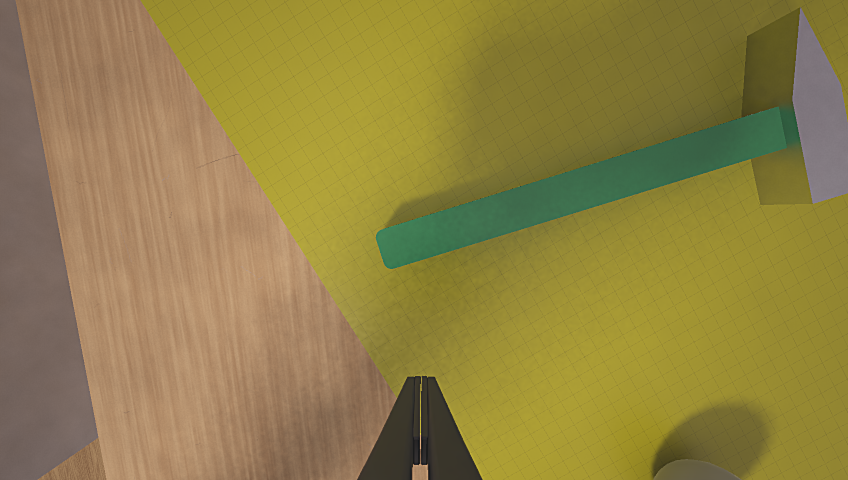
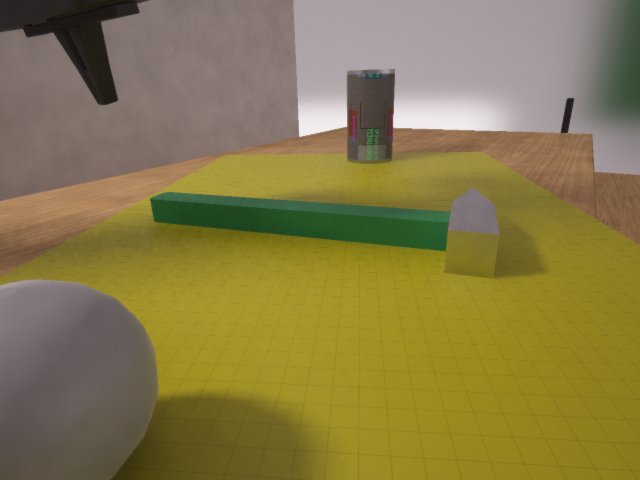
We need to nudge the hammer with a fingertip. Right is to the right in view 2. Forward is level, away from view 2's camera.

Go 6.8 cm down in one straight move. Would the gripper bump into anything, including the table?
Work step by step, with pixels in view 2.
Path of the gripper's tip: (108, 103) to (128, 198)
Height above the table: 9.9 cm to 3.1 cm
Nothing is in the way.
Answer: No
